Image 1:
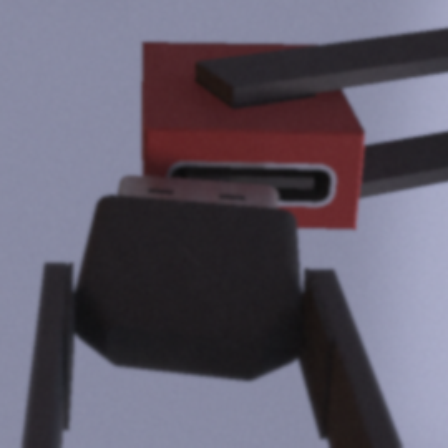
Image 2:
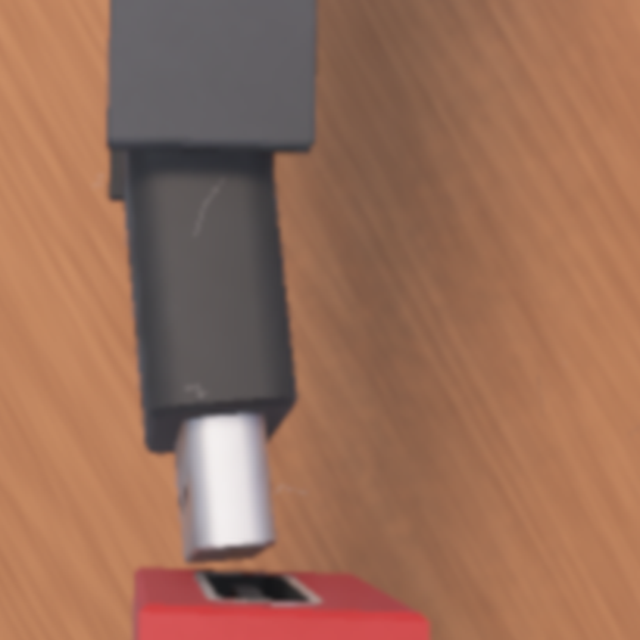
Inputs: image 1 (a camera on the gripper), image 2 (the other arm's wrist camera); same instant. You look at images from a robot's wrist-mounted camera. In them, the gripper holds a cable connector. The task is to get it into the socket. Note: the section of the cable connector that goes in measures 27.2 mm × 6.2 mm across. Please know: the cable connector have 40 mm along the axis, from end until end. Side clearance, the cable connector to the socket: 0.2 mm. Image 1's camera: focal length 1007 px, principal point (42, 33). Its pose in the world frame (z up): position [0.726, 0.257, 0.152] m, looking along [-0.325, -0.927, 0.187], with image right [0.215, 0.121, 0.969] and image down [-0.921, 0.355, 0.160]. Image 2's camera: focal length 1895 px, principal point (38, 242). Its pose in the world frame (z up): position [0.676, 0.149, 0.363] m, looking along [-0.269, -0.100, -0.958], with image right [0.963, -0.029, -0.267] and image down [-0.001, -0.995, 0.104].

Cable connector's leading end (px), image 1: (197, 194)
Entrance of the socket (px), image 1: (250, 183)
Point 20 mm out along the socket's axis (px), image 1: (264, 242)
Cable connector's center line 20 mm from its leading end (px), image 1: (190, 265)
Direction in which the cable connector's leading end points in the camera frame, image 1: [0.19, -0.41, 0.89]
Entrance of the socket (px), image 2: (252, 586)
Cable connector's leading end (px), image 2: (227, 555)
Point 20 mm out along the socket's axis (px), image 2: (256, 322)
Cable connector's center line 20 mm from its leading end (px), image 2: (203, 311)
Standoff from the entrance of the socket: 1.7 mm
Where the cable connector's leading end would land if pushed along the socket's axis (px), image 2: (226, 577)
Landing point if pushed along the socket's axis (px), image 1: (196, 189)
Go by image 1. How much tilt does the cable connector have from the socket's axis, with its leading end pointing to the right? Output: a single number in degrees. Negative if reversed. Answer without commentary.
7
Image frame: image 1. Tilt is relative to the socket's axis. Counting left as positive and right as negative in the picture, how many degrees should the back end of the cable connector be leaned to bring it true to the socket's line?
-7°
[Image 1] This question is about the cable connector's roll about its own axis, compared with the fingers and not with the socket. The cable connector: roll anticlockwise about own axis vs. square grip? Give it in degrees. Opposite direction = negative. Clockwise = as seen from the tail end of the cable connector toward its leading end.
0
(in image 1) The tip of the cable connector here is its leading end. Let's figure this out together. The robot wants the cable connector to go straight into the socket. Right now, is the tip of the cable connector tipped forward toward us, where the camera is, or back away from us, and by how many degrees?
Forward toward us, 5 degrees.
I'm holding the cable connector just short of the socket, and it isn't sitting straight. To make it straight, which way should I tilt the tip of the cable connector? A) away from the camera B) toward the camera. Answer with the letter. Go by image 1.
A
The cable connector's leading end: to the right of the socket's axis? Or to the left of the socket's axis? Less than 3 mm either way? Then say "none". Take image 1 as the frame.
Left
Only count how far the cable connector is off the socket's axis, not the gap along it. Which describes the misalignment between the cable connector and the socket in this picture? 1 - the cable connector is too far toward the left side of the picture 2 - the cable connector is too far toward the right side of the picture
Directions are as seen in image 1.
1
